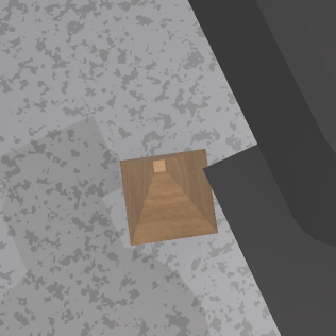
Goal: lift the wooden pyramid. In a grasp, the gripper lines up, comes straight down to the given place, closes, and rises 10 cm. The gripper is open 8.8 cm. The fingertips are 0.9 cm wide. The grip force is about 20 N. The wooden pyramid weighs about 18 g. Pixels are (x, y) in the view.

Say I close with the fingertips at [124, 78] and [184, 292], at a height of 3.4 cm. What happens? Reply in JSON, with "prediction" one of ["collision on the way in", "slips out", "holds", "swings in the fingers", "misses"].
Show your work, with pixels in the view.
Way in: clear.
The fingers overlap it by 2.4 cm from their tips.
Width at the pads: 1.8 cm
Once gripped, the pads press on it about 15° from head-on.
Weight: about 18 g
Center of mass: [166, 188], 0.4 cm horizontally from the middle of where it's gripped
The pads can hold that.
Answer: {"prediction": "holds"}
